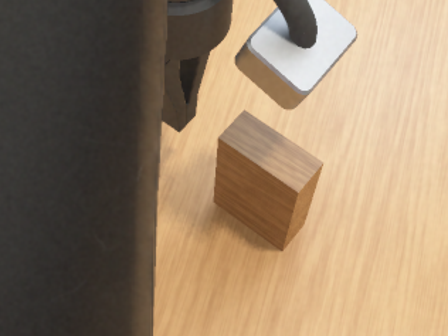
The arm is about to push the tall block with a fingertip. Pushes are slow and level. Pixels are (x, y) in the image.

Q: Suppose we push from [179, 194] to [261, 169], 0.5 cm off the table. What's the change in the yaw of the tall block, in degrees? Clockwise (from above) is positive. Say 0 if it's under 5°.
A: 52
